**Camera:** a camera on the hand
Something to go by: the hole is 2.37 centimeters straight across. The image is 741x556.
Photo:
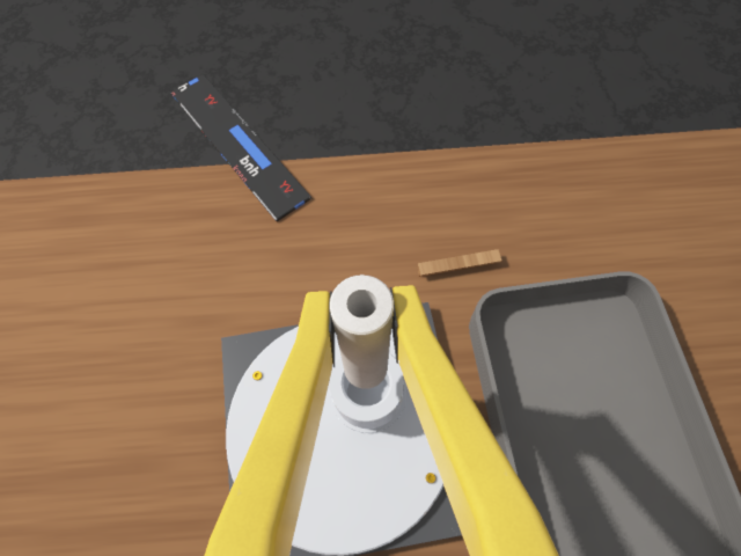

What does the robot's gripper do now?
It's lined up and straight, so push it straight in.
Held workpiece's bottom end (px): [365, 366]
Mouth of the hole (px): [366, 382]
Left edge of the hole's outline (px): [343, 382]
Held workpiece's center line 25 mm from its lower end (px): [364, 351]
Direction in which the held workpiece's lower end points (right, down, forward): [0.01, 0.41, 0.91]
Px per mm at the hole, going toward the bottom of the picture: 2.0

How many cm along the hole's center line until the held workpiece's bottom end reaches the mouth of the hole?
Hard to tell from nearly end-on: roughly 1.2 to 3.9 cm. A look from the side would settle it.
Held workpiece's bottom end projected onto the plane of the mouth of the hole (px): [368, 381]
